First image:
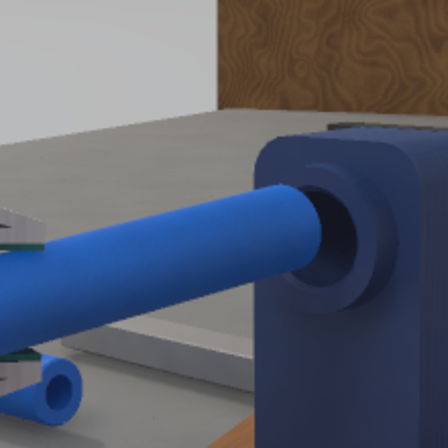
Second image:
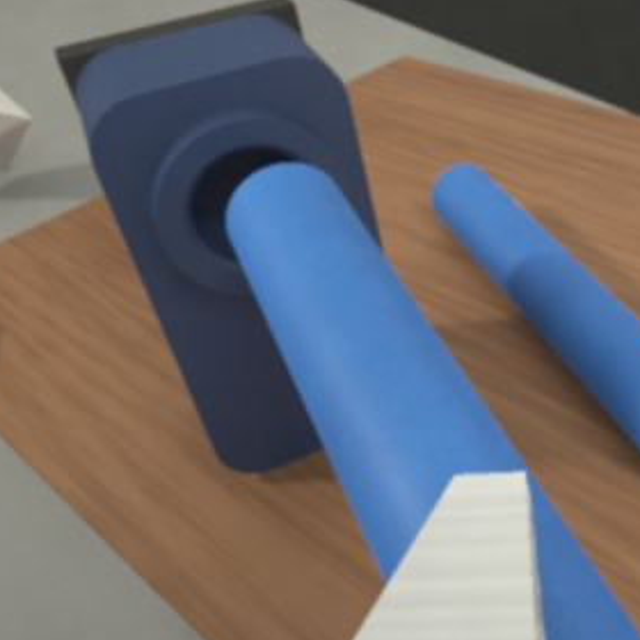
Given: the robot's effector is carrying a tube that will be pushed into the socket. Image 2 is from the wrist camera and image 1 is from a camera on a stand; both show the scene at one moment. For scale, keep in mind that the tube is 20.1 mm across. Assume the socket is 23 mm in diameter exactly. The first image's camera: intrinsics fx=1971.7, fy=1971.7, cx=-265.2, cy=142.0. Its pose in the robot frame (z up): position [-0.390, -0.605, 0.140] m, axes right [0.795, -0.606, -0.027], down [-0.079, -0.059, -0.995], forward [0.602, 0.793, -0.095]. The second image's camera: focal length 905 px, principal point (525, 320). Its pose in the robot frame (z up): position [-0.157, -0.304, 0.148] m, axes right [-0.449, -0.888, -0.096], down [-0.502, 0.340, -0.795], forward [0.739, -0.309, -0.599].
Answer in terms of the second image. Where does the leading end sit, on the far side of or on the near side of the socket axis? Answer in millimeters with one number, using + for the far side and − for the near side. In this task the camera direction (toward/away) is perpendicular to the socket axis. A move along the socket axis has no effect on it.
-4.1

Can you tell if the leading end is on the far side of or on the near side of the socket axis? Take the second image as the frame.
near side

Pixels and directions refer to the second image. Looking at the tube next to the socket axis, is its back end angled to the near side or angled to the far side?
far side

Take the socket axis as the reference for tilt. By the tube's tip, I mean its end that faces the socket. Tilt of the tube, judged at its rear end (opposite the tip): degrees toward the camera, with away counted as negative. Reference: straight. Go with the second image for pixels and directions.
-4°
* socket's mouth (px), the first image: (312, 239)
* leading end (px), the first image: (284, 227)
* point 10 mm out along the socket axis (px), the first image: (286, 244)
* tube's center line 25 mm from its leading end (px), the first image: (214, 246)
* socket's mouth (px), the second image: (257, 211)
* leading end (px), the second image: (286, 216)
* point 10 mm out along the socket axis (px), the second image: (270, 234)
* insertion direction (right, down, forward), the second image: [-0.45, -0.50, 0.74]
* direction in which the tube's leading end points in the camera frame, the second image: [-0.45, -0.55, 0.70]
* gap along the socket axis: 14.4 mm
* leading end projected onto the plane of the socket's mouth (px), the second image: (266, 183)
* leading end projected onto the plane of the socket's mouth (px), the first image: (322, 221)

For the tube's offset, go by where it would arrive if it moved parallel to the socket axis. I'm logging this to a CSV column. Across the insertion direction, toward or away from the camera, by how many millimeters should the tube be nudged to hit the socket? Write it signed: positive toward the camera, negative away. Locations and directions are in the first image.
-3.9

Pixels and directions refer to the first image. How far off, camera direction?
3.9 mm too close to the camera.
